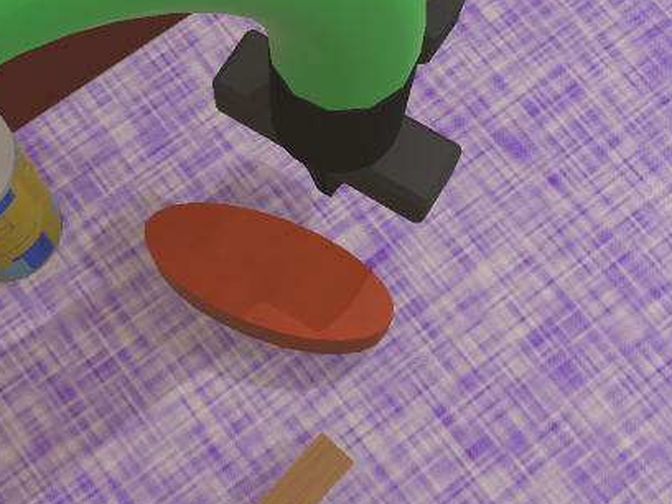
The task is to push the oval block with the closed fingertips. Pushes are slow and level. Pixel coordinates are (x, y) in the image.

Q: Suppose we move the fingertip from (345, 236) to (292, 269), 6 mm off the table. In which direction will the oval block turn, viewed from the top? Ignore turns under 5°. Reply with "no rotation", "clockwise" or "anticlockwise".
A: no rotation
